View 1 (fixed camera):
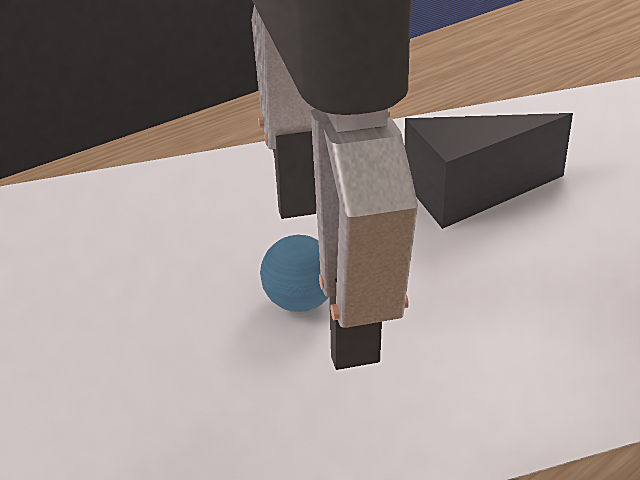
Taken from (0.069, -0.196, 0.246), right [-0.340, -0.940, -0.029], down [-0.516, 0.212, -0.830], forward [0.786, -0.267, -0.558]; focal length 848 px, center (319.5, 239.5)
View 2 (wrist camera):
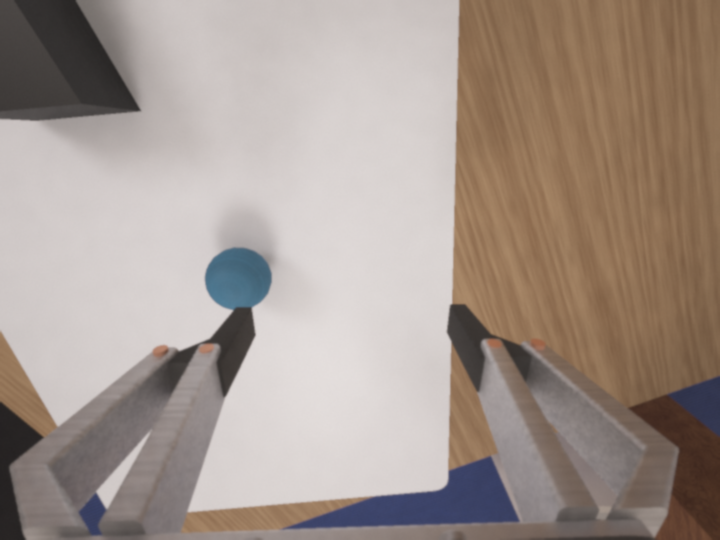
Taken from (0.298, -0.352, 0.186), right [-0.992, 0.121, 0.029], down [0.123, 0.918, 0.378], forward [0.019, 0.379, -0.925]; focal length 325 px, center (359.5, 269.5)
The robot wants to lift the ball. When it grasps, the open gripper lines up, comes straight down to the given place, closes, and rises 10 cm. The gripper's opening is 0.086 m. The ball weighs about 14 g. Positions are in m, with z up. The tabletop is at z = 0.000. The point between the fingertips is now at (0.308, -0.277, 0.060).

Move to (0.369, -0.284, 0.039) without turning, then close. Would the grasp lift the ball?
No.
